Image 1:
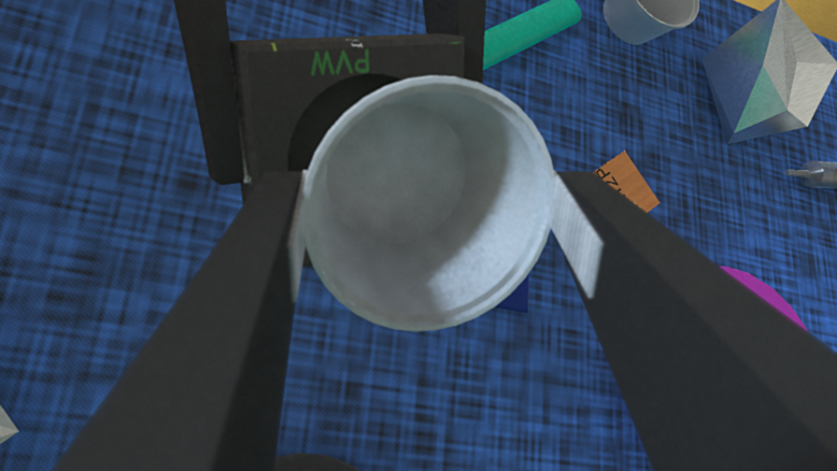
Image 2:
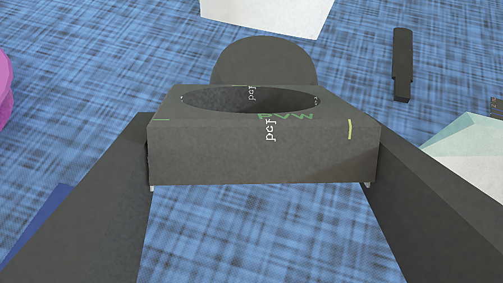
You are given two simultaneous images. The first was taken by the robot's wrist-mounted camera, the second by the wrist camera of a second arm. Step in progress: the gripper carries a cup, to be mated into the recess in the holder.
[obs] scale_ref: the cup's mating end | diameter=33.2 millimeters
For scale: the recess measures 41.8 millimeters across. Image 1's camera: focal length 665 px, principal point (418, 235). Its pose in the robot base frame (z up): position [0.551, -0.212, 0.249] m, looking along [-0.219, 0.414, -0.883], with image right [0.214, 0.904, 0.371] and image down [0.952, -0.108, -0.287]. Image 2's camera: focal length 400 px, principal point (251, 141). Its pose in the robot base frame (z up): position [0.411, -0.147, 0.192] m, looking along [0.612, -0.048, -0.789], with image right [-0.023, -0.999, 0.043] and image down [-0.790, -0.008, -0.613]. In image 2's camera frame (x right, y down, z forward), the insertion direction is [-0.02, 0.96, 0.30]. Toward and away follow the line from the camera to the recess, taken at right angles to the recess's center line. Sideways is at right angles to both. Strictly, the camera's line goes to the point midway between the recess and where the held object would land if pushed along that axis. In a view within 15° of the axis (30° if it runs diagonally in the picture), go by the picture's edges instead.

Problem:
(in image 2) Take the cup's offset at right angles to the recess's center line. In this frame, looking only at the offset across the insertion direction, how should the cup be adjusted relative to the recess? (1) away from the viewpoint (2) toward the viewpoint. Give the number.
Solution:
1

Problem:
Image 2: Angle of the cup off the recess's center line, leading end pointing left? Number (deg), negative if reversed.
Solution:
10

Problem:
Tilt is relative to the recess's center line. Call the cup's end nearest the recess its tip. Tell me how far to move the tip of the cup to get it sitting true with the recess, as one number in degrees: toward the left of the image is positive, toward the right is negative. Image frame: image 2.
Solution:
-10°

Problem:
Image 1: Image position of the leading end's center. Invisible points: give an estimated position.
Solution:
(396, 174)

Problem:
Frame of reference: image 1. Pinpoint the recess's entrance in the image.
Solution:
(371, 160)

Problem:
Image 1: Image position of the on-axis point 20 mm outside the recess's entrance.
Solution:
(404, 179)

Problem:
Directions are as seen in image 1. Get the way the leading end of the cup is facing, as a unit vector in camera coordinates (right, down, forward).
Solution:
[-0.27, -0.32, 0.91]

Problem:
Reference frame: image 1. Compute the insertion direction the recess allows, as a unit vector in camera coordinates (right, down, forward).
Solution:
[-0.43, -0.31, 0.85]

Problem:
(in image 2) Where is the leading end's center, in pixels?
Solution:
(259, 28)

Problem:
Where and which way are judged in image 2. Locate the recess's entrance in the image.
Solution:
(250, 97)

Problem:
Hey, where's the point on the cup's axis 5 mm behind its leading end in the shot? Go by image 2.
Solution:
(262, 9)

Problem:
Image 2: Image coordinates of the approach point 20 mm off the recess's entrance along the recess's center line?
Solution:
(252, 28)

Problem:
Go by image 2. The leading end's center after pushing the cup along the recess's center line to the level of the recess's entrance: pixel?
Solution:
(257, 98)

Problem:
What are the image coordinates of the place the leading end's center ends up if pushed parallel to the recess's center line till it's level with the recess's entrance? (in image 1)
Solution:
(363, 155)
